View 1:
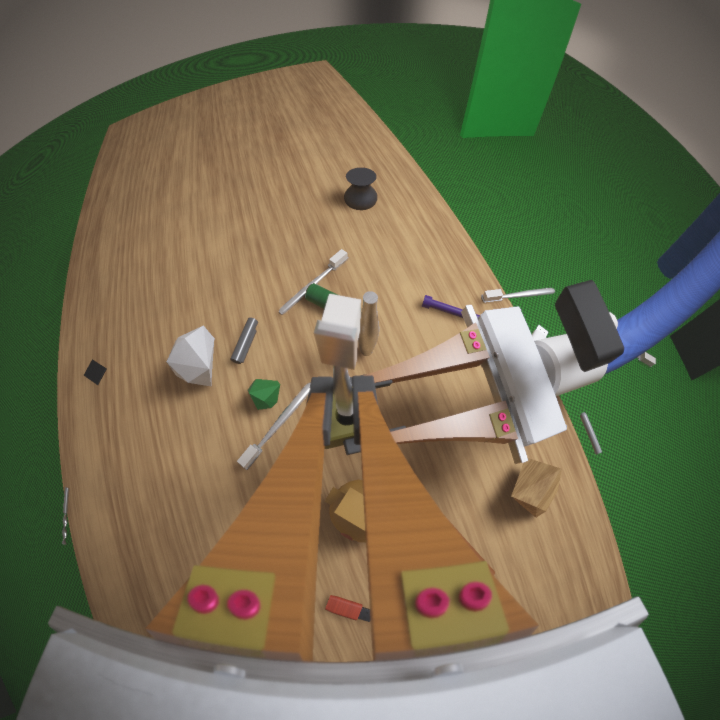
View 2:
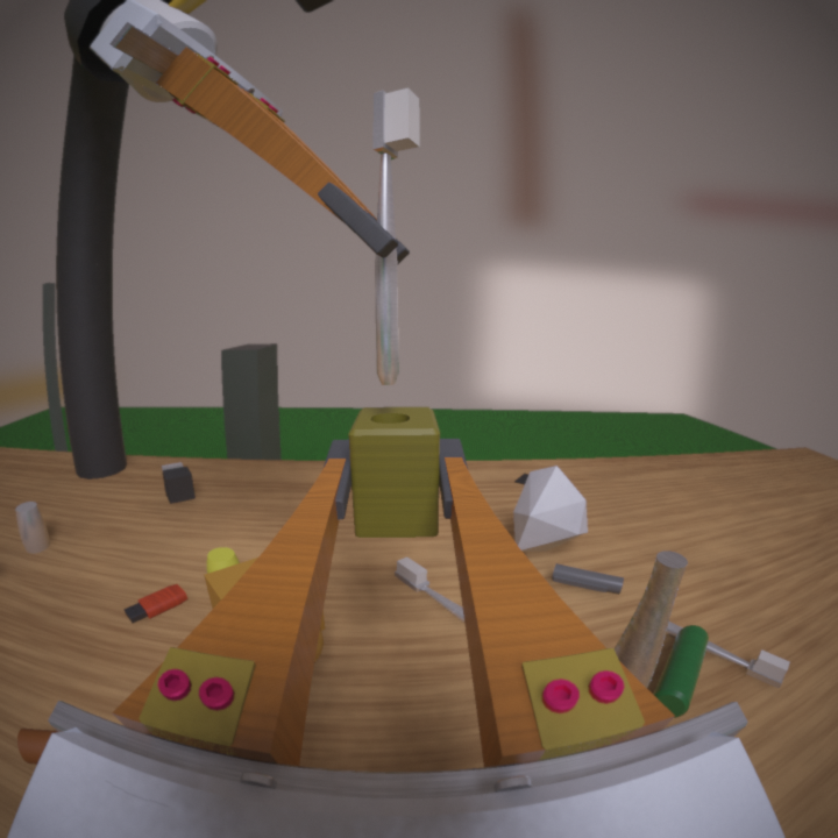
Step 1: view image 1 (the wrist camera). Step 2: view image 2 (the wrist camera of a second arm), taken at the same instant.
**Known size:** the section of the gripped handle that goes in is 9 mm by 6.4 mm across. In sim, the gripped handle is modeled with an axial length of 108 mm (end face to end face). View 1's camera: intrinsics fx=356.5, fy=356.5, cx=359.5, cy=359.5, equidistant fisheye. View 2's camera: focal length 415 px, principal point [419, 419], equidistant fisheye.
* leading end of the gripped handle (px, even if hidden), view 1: [345, 411]
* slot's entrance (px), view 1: [348, 413]
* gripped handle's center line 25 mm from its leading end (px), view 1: [344, 401]
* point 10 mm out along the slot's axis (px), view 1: [348, 410]
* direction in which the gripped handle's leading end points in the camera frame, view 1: [-0.01, 0.34, 0.94]
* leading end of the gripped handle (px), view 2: [388, 384]
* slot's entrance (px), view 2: [390, 418]
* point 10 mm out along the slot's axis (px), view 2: [389, 389]
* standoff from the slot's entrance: 11.6 mm
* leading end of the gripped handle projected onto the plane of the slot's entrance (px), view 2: [388, 417]
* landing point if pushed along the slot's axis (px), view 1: [346, 415]
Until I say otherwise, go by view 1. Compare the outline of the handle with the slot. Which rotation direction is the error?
Clockwise
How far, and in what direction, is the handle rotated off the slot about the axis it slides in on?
26 degrees clockwise
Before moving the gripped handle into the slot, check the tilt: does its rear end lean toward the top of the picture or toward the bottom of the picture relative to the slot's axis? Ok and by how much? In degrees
down, 1°
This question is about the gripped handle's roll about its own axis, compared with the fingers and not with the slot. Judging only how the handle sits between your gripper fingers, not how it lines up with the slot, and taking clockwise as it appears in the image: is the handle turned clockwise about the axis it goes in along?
Yes
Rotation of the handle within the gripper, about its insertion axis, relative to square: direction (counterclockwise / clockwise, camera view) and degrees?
clockwise, 14°
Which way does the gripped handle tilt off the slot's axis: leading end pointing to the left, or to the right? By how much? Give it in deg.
0°
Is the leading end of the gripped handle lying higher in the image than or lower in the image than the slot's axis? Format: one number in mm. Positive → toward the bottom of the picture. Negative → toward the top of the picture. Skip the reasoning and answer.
+1.0
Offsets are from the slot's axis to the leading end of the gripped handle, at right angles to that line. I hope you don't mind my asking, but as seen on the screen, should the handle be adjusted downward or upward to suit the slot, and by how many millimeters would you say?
Upward, 1.0 mm
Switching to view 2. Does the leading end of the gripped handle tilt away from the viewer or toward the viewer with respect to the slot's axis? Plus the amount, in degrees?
0°
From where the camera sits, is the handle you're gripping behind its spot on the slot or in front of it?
Behind
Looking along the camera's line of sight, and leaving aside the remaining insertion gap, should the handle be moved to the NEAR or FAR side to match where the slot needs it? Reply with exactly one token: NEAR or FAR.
NEAR
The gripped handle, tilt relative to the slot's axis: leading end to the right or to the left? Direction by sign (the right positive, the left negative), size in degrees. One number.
0
